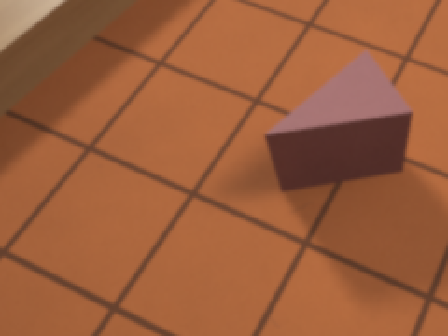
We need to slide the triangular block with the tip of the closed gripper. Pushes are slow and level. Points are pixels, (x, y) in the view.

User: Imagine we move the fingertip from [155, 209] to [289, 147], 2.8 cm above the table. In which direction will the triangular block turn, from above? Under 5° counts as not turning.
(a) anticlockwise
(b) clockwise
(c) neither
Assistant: c
